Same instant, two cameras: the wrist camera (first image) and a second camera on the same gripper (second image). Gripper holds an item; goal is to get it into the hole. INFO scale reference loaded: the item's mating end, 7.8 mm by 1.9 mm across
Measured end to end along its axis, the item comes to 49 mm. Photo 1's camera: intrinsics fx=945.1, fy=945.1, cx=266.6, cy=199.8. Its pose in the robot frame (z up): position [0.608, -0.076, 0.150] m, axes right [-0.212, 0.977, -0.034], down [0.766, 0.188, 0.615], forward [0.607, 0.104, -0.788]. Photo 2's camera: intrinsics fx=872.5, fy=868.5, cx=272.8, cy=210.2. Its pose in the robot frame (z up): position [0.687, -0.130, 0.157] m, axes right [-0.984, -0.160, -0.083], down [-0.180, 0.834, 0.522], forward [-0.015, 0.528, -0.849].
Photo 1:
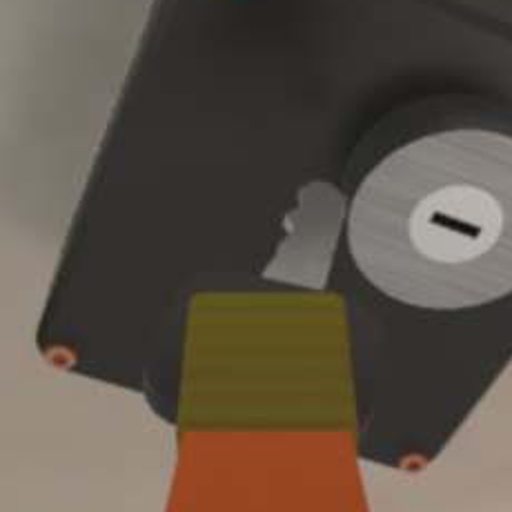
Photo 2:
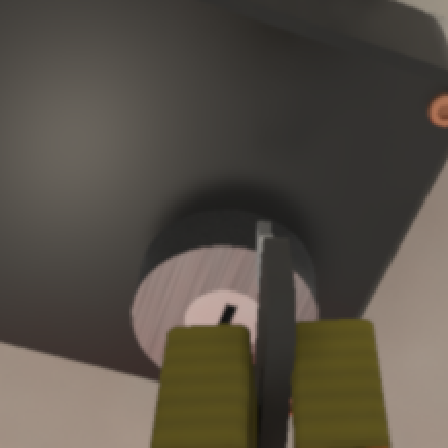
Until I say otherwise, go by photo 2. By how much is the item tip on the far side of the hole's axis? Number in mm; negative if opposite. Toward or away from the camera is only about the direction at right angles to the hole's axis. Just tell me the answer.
-20.8

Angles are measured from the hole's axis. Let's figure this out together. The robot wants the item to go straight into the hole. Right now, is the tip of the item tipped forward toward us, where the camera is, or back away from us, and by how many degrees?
Back away from us, 12 degrees.

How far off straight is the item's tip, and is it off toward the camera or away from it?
12°, away from the camera

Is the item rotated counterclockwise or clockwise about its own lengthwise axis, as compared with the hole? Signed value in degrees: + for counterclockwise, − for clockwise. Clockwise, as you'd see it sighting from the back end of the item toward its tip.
16

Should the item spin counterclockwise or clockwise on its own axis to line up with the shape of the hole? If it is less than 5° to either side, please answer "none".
clockwise

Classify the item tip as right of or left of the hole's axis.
right

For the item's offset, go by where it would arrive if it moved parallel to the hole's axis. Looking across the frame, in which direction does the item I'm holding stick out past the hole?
To the right.

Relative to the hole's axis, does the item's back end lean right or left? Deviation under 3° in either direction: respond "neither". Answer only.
neither

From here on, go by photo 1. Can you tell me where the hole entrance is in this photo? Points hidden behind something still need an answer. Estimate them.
(455, 224)

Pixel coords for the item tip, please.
(321, 187)

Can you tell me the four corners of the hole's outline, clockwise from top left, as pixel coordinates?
(435, 210), (483, 228), (475, 239), (428, 221)

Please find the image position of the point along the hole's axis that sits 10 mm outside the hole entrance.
(467, 266)

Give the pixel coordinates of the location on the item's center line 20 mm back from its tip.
(296, 266)

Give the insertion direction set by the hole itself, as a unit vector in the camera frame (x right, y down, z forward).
[0.00, -0.55, 0.84]

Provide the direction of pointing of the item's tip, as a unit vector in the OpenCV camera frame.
[0.20, -0.50, 0.84]

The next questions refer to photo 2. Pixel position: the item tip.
(263, 230)

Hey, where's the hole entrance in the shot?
(225, 321)

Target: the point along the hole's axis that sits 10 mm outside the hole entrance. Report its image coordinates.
(222, 362)

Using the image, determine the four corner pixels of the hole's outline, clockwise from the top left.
(226, 302), (238, 306), (223, 339), (212, 336)

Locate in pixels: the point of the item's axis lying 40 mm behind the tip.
(272, 365)

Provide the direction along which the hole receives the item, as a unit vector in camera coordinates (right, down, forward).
[0.00, -0.55, 0.84]

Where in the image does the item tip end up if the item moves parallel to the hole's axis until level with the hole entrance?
(263, 223)

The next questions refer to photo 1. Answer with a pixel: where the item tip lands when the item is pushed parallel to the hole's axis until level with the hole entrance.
(321, 180)

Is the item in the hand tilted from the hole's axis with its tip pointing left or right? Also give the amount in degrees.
right, 11°
